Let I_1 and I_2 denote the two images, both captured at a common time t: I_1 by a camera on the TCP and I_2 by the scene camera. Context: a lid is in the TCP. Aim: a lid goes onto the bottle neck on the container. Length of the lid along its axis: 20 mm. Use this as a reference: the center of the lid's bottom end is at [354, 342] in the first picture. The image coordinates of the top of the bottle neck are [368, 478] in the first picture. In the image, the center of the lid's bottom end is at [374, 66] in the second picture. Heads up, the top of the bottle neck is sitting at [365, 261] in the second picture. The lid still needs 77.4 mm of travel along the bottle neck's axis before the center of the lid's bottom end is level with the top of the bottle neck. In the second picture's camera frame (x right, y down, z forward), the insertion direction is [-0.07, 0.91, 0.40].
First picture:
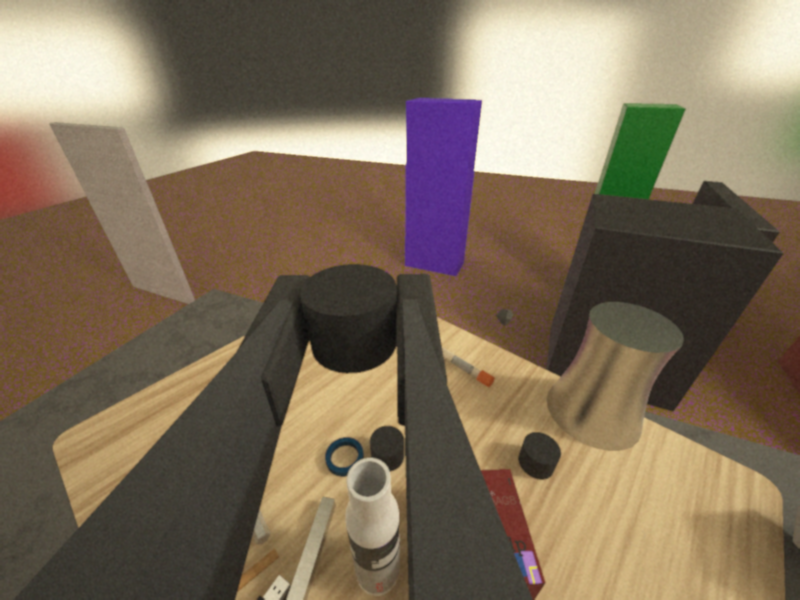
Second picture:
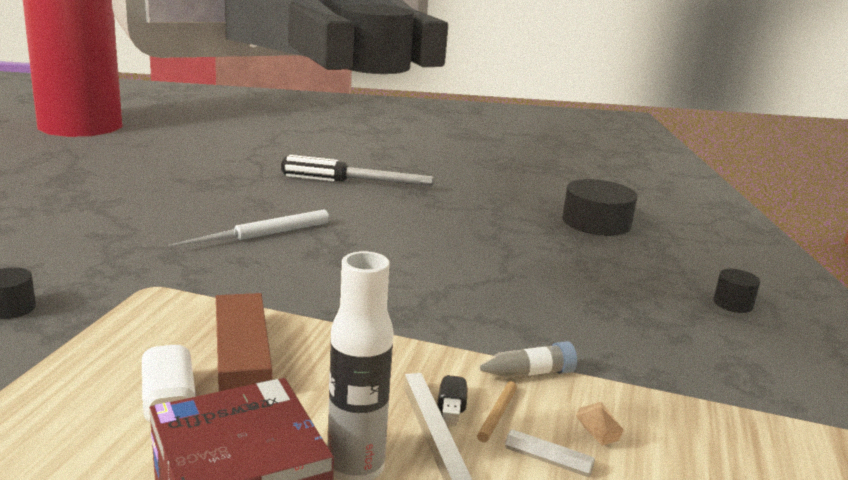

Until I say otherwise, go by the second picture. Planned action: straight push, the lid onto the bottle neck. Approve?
Yes. It's lined up and straight, so slide it straight on.
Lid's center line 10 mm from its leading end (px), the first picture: [351, 316]
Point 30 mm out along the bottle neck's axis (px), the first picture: [364, 436]
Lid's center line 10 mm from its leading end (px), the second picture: [376, 38]
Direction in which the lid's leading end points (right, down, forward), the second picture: [-0.07, 0.91, 0.40]
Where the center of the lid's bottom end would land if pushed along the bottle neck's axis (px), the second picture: [365, 260]
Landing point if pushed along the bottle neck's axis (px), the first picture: [368, 479]
